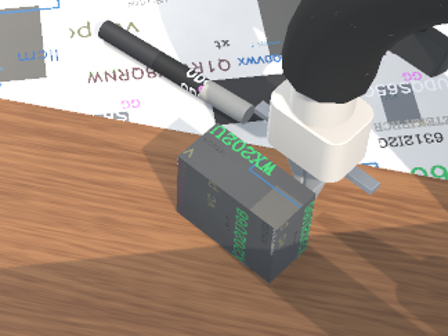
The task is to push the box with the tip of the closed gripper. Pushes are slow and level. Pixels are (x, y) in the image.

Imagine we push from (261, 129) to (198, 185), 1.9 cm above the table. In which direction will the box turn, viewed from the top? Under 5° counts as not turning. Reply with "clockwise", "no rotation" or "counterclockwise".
counterclockwise
